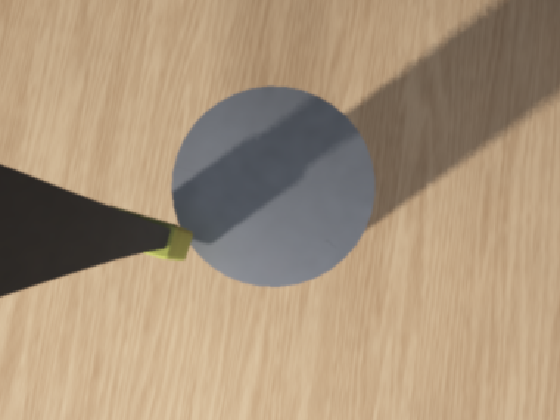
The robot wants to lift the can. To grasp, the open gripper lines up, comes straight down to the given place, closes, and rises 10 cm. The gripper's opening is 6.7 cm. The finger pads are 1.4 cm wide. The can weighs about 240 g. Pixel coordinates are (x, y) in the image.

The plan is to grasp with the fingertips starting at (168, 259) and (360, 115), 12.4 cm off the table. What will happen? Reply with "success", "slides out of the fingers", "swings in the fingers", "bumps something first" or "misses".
success
